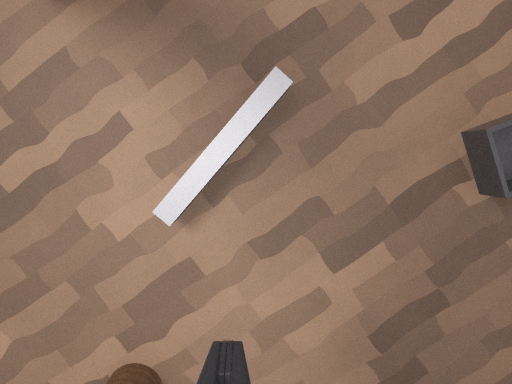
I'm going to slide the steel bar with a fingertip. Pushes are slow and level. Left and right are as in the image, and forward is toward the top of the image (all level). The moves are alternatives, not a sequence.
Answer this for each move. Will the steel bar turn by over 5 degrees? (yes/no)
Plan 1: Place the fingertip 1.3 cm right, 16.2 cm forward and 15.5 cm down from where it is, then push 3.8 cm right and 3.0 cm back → yes
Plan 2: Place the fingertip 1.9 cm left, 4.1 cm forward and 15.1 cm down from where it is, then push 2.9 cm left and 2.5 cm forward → yes
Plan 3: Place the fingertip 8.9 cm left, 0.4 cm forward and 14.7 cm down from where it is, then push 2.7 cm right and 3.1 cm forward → no
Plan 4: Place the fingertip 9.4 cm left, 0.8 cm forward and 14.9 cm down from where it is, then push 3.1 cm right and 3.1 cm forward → no
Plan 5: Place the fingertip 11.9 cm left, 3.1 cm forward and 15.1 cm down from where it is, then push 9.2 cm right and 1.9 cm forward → yes
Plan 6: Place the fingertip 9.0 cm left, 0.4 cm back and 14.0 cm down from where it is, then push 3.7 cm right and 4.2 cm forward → no
